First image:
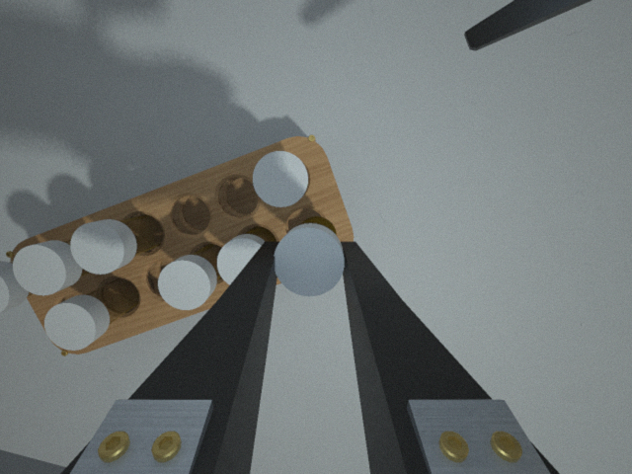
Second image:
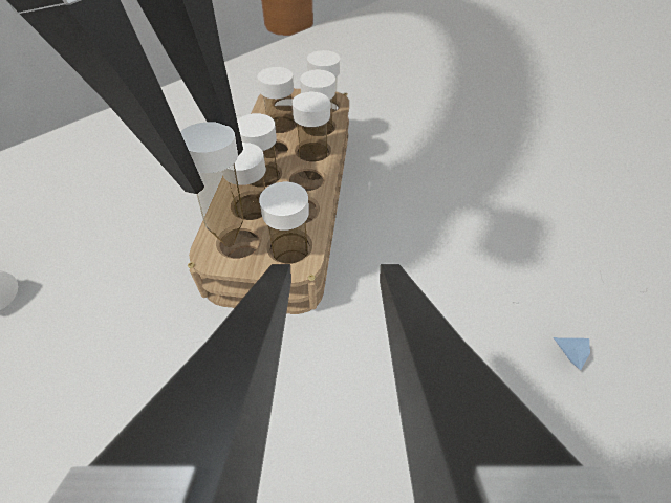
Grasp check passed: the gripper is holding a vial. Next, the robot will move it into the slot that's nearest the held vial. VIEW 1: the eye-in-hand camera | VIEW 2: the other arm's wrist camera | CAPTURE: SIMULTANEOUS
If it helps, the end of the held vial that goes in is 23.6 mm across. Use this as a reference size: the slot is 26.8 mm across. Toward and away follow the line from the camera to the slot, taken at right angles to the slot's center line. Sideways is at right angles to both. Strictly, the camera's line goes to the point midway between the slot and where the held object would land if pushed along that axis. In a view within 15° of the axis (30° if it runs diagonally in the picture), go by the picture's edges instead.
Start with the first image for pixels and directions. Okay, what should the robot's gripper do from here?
Swing the vial's rear end 4° right, pivoting on its leading end. Shift the vial 9 mm left. Then guide it straight in.
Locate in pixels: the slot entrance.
[305, 228]
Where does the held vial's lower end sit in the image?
[318, 230]
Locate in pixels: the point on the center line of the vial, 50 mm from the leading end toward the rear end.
[313, 247]
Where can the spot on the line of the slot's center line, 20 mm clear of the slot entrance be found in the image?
[304, 233]
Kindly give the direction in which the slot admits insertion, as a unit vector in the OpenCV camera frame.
[0.00, -0.17, 0.99]
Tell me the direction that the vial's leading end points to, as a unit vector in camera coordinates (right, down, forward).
[0.08, -0.17, 0.98]
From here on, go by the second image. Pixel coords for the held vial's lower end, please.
[229, 243]
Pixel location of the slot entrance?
[239, 240]
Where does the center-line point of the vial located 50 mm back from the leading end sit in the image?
[215, 182]
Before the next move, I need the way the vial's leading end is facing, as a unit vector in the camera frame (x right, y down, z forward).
[-0.05, 0.67, 0.74]
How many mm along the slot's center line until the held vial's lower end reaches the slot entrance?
6 mm
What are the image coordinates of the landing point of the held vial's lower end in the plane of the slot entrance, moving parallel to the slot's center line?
[231, 249]
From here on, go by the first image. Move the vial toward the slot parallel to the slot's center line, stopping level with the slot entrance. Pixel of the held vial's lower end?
[318, 229]
